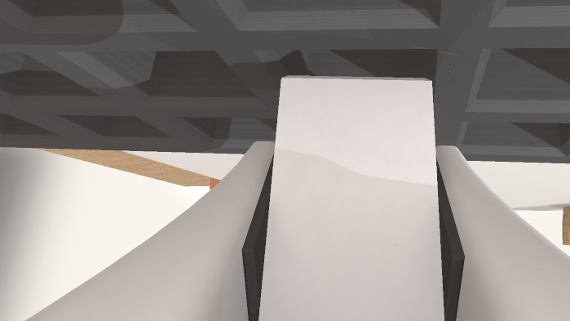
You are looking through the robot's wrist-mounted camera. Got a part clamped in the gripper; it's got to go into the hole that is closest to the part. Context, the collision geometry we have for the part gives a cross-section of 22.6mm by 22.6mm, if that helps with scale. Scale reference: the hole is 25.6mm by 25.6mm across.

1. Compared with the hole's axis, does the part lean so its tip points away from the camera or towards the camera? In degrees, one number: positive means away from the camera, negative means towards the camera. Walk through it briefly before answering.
If it were straight, the part would be seen about 71° from end-on
It's seen about 66° from end-on
Its back end leans 71 - 66 = 5° towards the camera, so its tip points away from the camera
So: 5
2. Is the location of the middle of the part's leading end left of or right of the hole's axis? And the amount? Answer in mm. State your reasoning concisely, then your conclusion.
Tip at [355, 104], hole at [354, 84]
Gap along the axis ≈ 5.8 mm
Pushed straight in, it lands at [357, 73]
Its miss has a component of 2.5 px right
Scale that way ≈ 5.51 px/mm
Offset = 2.5 / 5.51 = 0.5 mm
So: right, 0.5 mm
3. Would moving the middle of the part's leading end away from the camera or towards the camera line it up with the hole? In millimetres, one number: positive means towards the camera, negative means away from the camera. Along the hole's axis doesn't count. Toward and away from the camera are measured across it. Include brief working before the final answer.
Tip at [355, 104], hole at [354, 84]
Gap along the axis ≈ 5.8 mm
Pushed straight in, it lands at [357, 73]
Its miss has a component of 11.5 px towards the camera
Scale that way ≈ 2.1 px/mm
Offset = 11.5 / 2.1 = 5.5 mm
So: -5.5
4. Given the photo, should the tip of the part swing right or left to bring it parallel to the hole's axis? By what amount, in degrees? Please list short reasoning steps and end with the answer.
Tip at [355, 104]
30 mm back along its center line: [351, 292]
If it were straight, that would be at [344, 291]
The difference has a component of 7.0 px right
At about 6.74 px/mm, that's 7.0 / 6.74 = 1.0 mm
Its back end leans asin(1.0 / 30) = 2° that way, so its tip points left
So: right, 2°
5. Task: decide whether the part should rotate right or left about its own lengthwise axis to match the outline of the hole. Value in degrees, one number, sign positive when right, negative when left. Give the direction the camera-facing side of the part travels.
-7
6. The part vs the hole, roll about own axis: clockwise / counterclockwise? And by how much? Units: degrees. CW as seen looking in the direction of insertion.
clockwise, 7°
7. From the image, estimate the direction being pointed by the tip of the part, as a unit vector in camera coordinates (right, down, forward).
[0.03, -0.91, 0.41]
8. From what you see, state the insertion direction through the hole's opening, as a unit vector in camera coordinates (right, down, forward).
[0.06, -0.94, 0.34]
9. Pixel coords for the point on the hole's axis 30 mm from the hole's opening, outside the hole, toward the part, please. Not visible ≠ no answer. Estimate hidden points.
[344, 253]
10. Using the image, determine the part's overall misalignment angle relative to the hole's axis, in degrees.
5°
